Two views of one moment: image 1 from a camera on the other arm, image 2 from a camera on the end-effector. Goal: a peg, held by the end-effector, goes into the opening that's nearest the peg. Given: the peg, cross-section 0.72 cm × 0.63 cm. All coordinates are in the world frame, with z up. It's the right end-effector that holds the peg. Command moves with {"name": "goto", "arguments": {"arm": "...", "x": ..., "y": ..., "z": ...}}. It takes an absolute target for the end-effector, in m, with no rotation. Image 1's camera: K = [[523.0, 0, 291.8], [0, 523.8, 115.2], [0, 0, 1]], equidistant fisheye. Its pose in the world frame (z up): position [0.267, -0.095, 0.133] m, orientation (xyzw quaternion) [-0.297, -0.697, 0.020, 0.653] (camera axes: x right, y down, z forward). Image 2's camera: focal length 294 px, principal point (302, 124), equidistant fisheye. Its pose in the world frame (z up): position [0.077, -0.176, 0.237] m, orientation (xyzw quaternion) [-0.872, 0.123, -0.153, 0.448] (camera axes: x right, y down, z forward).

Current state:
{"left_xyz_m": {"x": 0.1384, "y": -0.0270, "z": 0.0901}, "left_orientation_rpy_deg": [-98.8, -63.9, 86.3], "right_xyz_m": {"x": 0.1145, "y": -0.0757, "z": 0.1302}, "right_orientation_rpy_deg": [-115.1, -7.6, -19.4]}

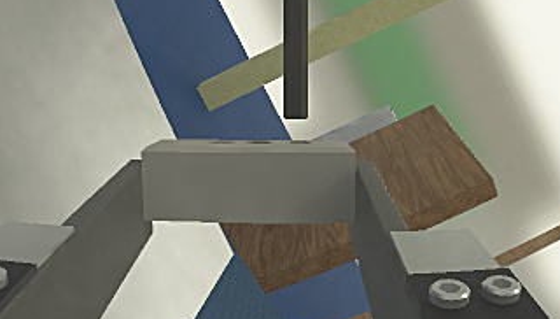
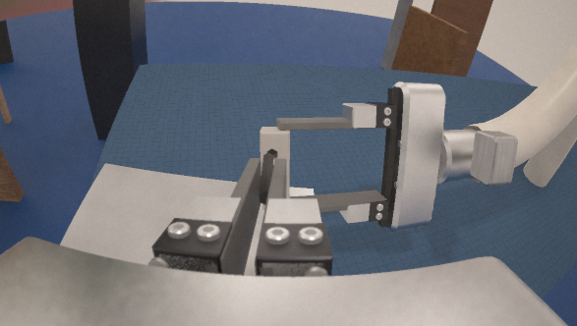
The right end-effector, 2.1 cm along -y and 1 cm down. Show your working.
Now at {"x": 0.1145, "y": -0.0757, "z": 0.1302}
Move by {"x": 0.0000, "y": -0.0210, "z": -0.0100}
x: 0.1145 + 0.0000 = 0.1145
y: -0.0757 - 0.0210 = -0.0967
z: 0.1302 - 0.0100 = 0.1202
Answer: {"name": "goto", "arguments": {"arm": "right", "x": 0.1145, "y": -0.0967, "z": 0.1202}}
